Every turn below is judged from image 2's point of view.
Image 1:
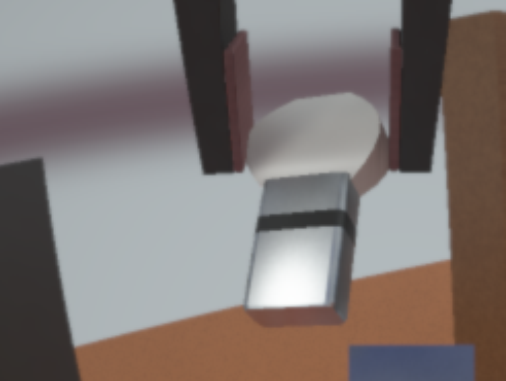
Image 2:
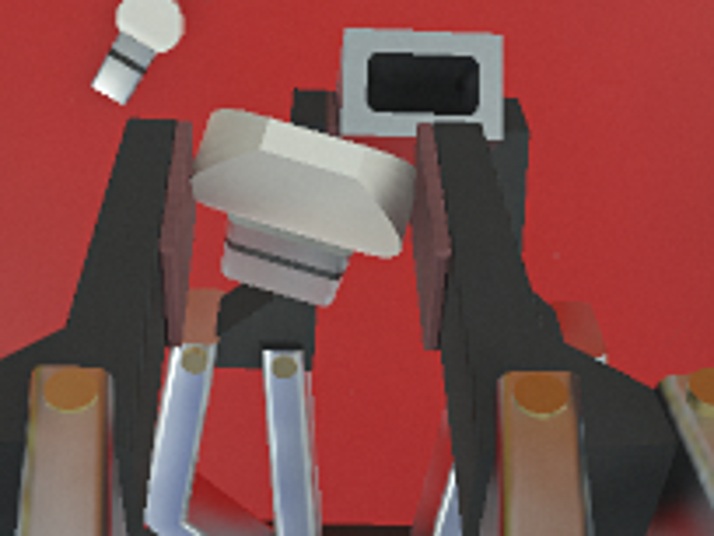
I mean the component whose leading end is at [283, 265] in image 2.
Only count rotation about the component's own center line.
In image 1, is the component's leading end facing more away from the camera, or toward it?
toward
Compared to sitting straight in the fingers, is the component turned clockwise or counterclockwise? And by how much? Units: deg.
clockwise, 16°
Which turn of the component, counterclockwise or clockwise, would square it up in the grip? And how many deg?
counterclockwise, 16°
